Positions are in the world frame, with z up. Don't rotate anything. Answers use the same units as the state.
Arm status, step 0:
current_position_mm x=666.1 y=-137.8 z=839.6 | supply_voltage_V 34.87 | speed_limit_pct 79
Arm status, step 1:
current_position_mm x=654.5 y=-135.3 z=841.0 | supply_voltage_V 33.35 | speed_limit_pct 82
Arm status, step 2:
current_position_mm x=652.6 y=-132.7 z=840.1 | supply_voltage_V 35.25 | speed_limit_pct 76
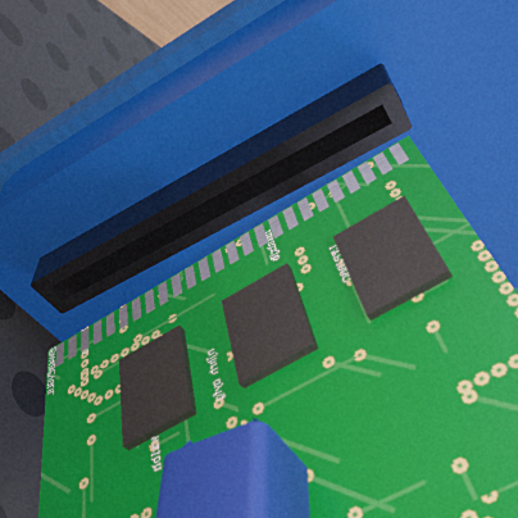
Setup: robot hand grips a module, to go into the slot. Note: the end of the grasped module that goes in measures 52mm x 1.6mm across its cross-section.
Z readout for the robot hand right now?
840.1
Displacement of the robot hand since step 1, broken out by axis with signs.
x=-1.9 y=2.6 z=-0.9
